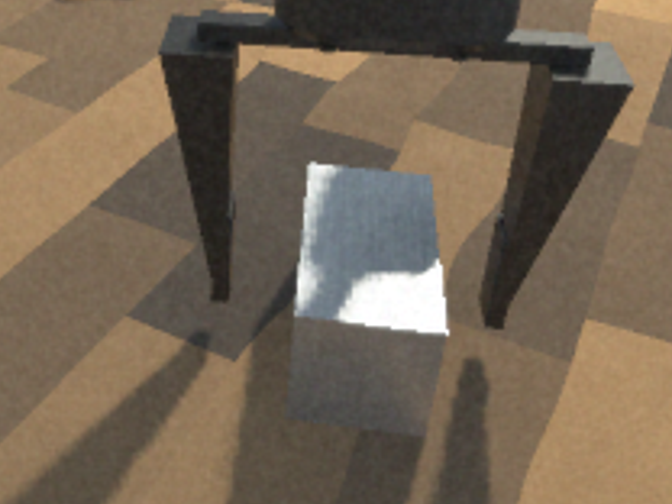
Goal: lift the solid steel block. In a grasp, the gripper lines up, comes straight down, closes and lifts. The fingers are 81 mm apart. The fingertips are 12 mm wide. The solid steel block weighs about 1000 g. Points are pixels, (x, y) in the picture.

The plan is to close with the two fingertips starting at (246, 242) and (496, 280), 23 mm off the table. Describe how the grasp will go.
It's held firmly, and lifts cleanly.
